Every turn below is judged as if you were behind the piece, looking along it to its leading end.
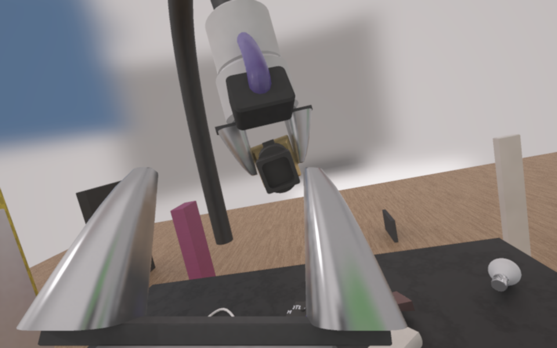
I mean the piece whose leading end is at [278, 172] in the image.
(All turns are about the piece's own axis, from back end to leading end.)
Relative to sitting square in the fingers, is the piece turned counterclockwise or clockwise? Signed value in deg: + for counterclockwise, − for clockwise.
-8

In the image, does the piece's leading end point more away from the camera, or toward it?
Toward
